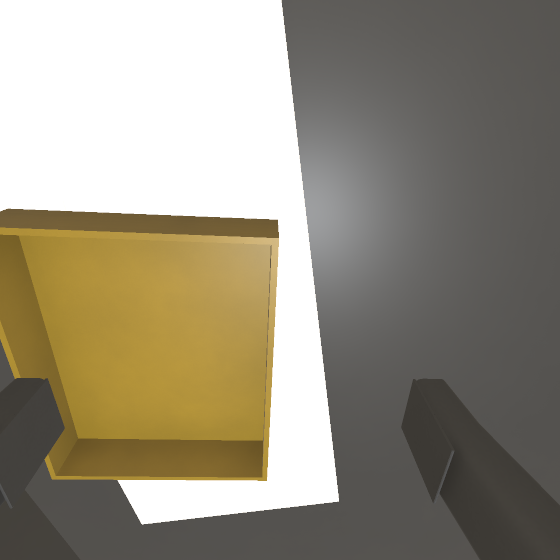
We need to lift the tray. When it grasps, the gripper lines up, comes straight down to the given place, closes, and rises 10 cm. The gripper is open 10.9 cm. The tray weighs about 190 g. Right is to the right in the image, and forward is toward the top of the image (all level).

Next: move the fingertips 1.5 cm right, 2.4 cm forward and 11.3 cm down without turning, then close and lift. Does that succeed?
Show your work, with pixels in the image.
Open fingertips: [181, 222] and [368, 226]
Their height above the table: 2.5 cm
Way in: a finger hits the tray at [177, 241].
Answer: No.

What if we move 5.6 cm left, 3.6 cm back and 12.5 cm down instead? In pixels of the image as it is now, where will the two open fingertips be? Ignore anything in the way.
[91, 305] and [252, 306]

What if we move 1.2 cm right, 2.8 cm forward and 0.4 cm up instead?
[64, 333] and [469, 336]

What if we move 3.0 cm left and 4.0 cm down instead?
[38, 332] and [302, 333]

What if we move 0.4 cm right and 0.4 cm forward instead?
[67, 394] and [421, 394]

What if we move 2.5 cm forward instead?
[31, 335] and [420, 337]

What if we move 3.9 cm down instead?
[111, 331] and [373, 333]
